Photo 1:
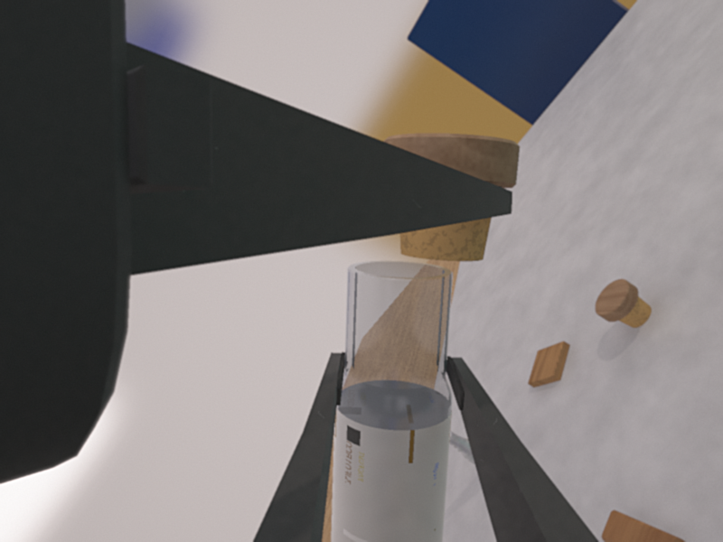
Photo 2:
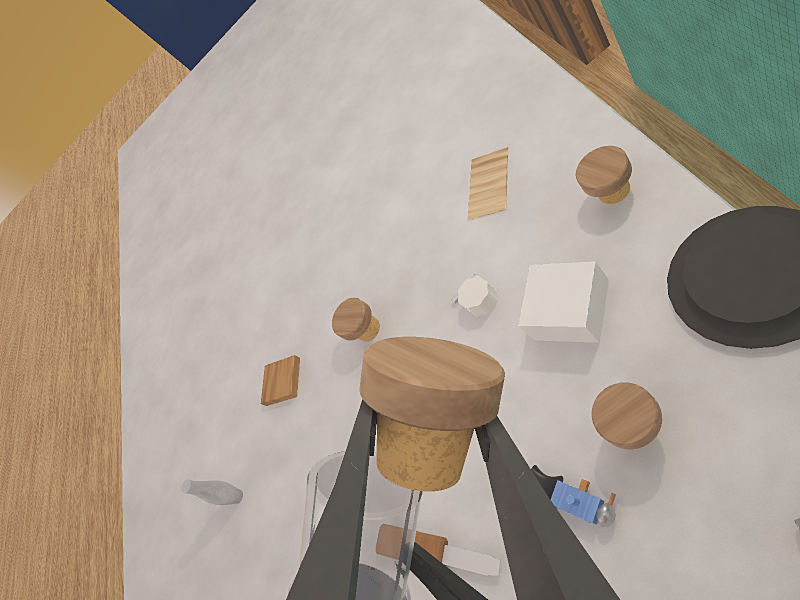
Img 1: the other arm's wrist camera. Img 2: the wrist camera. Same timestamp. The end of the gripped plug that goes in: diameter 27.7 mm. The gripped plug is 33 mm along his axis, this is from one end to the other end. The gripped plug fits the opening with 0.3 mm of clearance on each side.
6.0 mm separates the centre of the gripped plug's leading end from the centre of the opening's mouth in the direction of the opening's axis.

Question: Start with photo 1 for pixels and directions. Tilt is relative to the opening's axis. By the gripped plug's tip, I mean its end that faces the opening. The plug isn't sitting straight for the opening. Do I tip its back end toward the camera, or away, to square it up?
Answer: Toward
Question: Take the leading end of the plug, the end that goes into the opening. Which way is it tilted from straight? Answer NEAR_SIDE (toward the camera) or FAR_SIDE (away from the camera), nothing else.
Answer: NEAR_SIDE
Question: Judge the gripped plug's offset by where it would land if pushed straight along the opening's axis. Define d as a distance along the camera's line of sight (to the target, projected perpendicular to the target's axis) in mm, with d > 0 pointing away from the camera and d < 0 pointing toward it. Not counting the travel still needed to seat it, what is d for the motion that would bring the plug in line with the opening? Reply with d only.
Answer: 7.7
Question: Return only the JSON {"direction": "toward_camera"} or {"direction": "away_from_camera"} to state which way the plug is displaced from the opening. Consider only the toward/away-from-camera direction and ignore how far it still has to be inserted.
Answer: {"direction": "toward_camera"}
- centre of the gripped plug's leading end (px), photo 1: (441, 255)
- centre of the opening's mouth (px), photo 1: (399, 269)
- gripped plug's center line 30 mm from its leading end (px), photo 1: (449, 153)
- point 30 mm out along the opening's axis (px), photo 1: (404, 172)
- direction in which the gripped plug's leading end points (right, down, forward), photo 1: [-0.06, 0.99, 0.14]
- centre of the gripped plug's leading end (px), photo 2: (418, 467)
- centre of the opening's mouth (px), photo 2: (365, 480)
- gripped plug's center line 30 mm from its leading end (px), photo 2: (433, 369)
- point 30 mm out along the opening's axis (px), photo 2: (378, 385)
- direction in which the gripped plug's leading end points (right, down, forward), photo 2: [-0.12, 0.96, 0.24]
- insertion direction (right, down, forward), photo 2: [-0.13, 0.95, 0.27]
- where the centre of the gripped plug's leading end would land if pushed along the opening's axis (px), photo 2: (415, 485)
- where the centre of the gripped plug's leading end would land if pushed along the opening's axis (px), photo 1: (440, 275)
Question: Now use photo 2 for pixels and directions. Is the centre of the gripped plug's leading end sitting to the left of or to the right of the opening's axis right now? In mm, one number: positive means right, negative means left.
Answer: 14.5
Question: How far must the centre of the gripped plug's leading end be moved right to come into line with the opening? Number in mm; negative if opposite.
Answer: -14.5
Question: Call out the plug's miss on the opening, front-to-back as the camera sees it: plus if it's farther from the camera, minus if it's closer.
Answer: +1.8 mm
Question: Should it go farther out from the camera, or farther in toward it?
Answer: Farther in toward the camera, 1.8 mm.
